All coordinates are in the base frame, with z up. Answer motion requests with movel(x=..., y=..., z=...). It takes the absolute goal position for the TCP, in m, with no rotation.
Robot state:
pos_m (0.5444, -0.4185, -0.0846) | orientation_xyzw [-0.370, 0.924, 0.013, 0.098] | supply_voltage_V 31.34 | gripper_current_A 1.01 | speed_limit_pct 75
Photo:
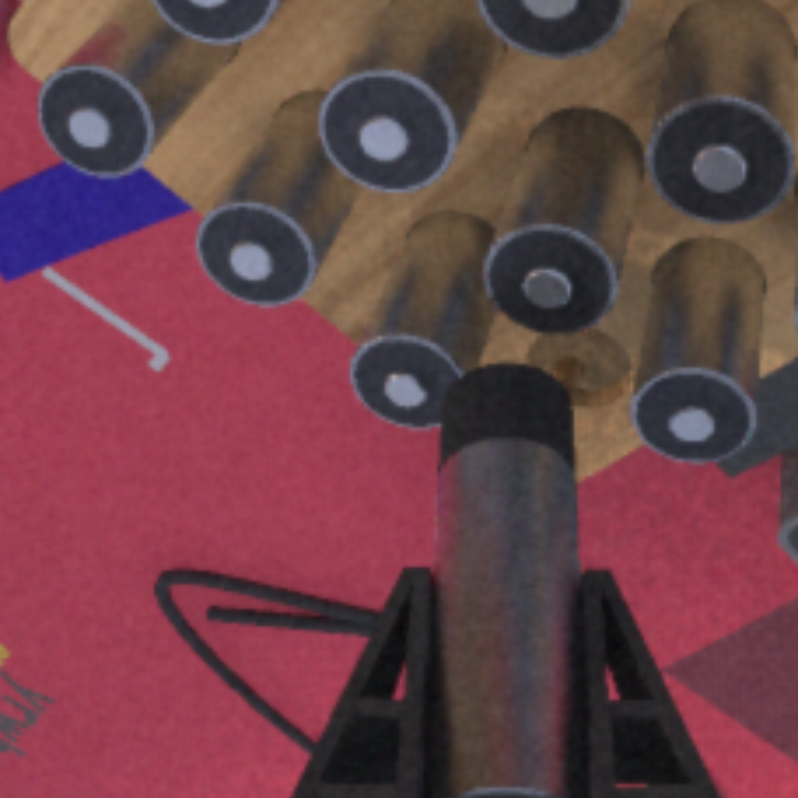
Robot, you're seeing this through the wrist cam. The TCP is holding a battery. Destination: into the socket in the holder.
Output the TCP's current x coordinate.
0.5444 m
